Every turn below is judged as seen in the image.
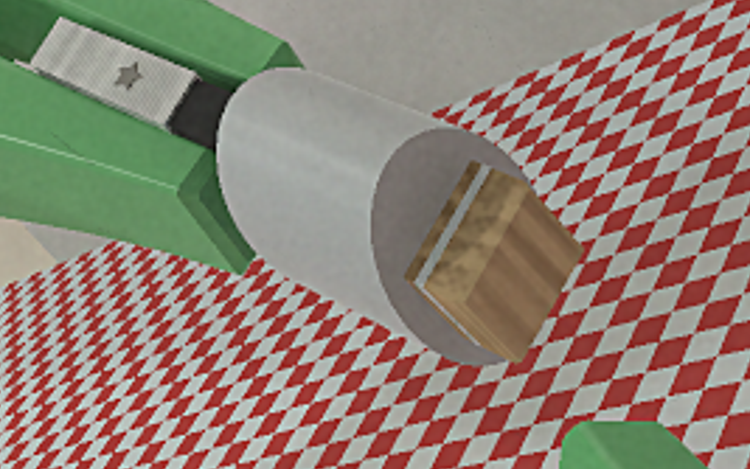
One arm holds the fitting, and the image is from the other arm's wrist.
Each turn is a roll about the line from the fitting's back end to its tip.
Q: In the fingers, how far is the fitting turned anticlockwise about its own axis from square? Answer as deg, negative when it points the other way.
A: 7
